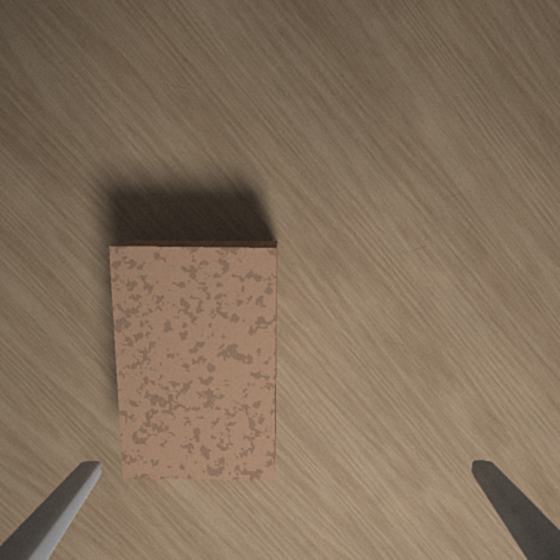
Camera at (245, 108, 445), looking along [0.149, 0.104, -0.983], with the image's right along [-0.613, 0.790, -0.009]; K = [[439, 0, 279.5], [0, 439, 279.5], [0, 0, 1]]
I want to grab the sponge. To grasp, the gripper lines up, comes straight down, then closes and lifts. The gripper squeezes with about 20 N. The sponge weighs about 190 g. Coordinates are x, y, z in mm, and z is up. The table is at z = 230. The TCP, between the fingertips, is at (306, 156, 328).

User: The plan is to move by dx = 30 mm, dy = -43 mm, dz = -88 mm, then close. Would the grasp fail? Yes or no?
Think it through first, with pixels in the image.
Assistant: Open fingertips: (68, 355) and (289, 354)
Their height above the table: 11 mm
Way in: clear.
The fingers overlap it by 20 mm from their tips.
Width at the pads: 70 mm
Once gripped, the pads press on it head-on.
Weight: about 190 g
Center of mass: (202, 357), 1 mm horizontally from the middle of where it's gripped
The pads can hold that.
Answer: No

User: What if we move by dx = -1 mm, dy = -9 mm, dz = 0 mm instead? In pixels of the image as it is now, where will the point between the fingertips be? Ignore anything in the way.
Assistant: (262, 448)

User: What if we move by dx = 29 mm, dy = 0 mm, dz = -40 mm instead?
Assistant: (239, 459)

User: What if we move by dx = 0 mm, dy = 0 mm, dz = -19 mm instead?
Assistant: (285, 433)

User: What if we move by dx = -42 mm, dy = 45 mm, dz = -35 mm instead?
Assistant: (452, 397)
